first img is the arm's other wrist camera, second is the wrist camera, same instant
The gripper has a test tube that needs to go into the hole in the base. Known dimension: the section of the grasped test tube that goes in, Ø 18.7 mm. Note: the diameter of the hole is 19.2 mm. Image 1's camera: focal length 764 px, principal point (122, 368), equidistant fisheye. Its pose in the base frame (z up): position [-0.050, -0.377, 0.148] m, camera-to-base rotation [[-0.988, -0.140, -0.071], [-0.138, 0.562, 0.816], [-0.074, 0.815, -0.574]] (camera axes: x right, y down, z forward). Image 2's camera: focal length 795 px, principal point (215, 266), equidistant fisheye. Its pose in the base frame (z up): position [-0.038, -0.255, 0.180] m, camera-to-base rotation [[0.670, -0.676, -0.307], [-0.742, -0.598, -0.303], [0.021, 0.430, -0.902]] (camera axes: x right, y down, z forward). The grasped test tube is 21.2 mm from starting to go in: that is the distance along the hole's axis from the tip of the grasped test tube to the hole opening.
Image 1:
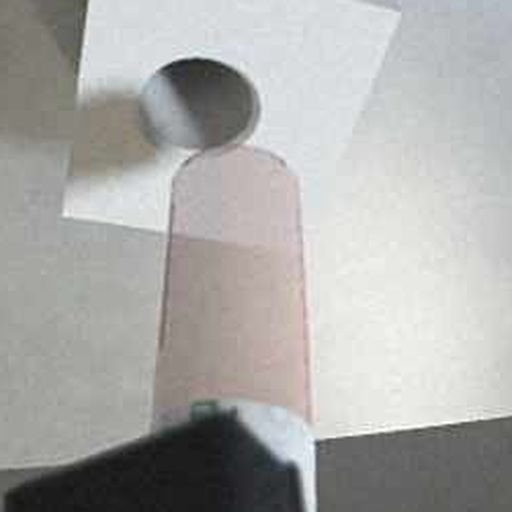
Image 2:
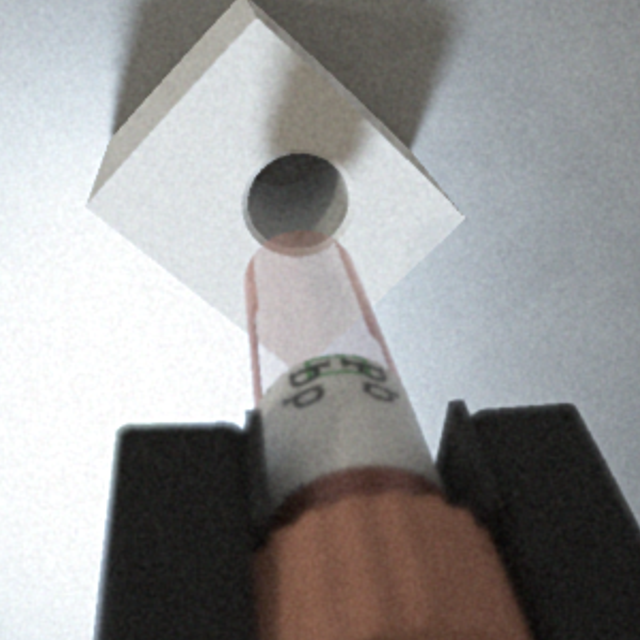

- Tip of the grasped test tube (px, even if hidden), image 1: (235, 189)
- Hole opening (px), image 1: (196, 109)
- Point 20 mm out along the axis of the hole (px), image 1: (195, 187)
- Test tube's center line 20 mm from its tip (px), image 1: (234, 296)
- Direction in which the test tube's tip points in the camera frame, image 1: [0.10, -0.84, 0.54]
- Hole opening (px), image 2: (299, 204)
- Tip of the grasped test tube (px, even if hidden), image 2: (300, 281)
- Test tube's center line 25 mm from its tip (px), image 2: (318, 356)
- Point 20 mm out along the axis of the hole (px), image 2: (313, 248)
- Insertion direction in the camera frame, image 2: [-0.02, -0.43, 0.90]
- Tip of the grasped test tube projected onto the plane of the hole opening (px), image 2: (286, 231)
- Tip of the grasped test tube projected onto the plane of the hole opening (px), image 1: (231, 106)
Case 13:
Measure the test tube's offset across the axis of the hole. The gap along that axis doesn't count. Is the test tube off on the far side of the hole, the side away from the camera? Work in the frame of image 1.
No
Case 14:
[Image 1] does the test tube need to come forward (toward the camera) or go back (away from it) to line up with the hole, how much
back, 0.7 mm
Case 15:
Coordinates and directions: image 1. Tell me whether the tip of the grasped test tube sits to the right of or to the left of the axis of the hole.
Right
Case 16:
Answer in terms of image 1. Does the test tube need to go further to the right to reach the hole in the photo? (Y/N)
N
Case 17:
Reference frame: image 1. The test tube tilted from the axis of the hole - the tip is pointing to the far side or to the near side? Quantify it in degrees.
2 deg to the near side
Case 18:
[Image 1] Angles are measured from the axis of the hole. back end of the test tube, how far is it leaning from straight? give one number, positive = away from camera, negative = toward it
+2°
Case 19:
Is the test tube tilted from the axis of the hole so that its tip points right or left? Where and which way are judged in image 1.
Right
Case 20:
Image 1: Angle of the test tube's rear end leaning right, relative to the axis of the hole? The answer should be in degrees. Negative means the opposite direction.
-2
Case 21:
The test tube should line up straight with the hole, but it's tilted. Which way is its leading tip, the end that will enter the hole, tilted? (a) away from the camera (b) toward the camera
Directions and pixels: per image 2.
a
